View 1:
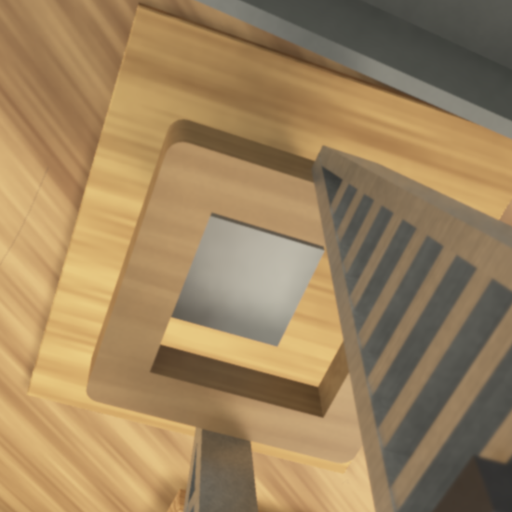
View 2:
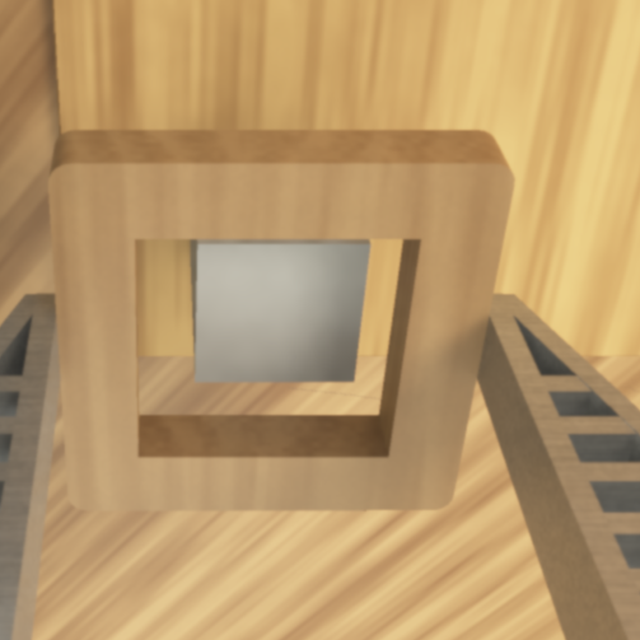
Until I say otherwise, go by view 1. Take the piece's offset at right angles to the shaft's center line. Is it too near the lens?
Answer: Yes

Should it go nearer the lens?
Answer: No

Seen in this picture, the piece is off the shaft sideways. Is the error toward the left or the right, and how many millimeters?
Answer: Toward the right, 4.4 mm
